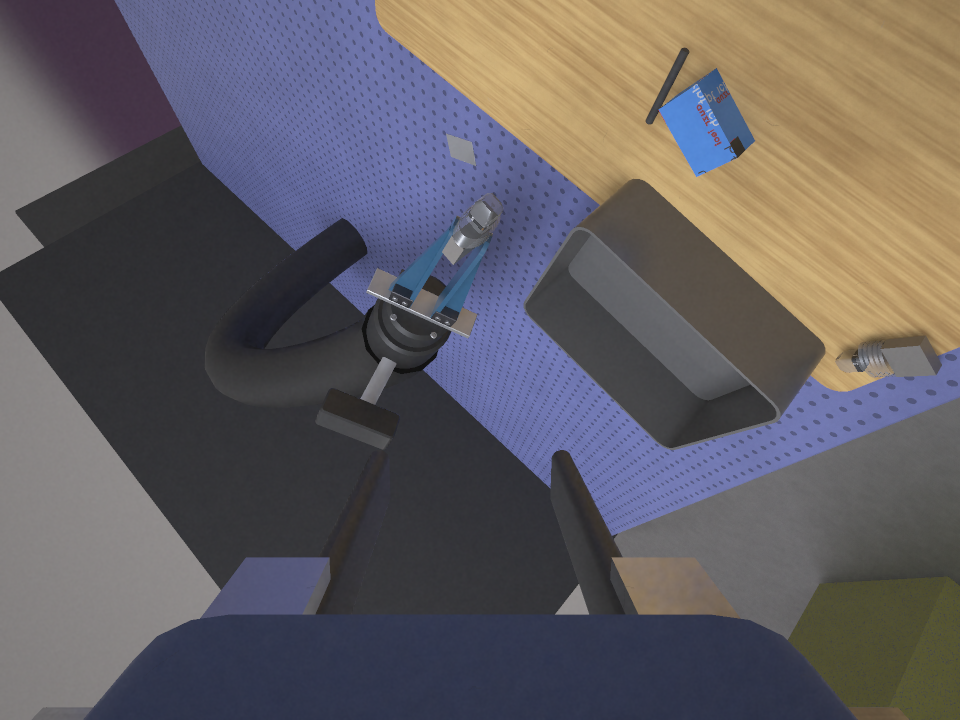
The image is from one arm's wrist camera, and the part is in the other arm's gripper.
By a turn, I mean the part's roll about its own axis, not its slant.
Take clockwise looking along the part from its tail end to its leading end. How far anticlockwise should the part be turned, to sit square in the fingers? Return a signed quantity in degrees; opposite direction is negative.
-26
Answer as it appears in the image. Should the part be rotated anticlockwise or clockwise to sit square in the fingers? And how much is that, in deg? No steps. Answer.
26 degrees anticlockwise
